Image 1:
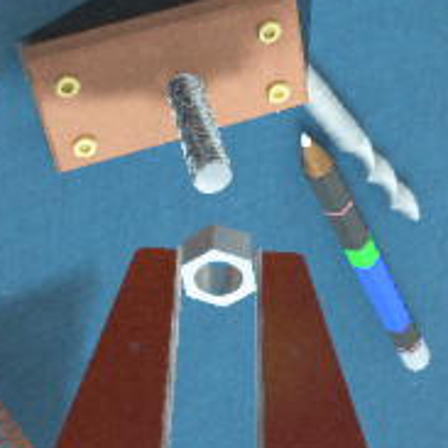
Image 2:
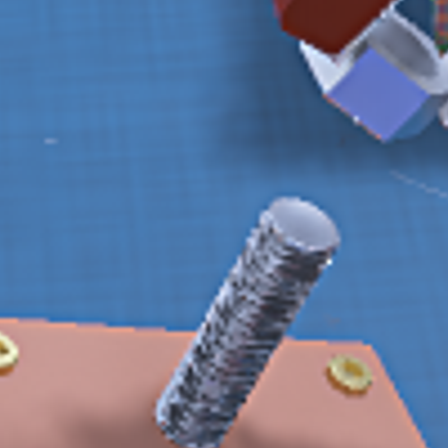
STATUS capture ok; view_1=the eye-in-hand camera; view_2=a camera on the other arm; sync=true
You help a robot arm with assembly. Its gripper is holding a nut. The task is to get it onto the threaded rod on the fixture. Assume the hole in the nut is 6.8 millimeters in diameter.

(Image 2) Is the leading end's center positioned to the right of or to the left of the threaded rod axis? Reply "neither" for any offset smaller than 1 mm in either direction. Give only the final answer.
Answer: Left
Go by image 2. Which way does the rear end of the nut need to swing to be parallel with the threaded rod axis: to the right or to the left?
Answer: Left
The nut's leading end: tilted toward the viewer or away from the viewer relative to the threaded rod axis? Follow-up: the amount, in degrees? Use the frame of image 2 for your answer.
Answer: Toward, 7°
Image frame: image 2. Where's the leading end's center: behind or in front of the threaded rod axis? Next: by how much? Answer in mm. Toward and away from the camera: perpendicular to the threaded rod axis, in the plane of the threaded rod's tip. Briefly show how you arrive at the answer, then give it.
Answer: Image 2: leading end at (356, 92), threaded rod at (304, 223)
Image 1: leading end at (219, 249), threaded rod at (213, 178)
Let g be the gap along the axis, d the offset away from image 2's camera, and s the offset to the right in image 2
s ≈ -1.4 mm
In image 2 it looks 10.0 mm out along the axis: 0.85 g + 0.52 d = 10.0
In image 1 it looks -2.1 mm across the axis (right is positive): -0.7 d - 0.71 s = -2.1
Solving: g = 9.1 mm, d = 4.4 mm
Answer: Behind, 4.4 mm
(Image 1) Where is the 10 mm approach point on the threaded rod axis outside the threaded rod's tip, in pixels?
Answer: (229, 230)
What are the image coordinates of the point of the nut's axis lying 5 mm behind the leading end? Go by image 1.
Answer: (218, 278)
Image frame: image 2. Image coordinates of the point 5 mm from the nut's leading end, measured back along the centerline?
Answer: (401, 44)
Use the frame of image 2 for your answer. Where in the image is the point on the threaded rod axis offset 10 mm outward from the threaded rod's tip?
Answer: (364, 117)
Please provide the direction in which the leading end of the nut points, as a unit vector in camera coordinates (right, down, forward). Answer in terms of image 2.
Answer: [-0.62, 0.70, 0.35]
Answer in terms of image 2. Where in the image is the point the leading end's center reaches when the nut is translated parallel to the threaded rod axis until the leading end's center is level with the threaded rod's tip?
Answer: (303, 186)
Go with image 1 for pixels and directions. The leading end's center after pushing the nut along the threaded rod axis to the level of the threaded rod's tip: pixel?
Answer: (205, 203)
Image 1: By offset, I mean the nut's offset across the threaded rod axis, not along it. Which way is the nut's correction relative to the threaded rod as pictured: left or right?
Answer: Right
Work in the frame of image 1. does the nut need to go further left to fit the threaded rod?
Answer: no
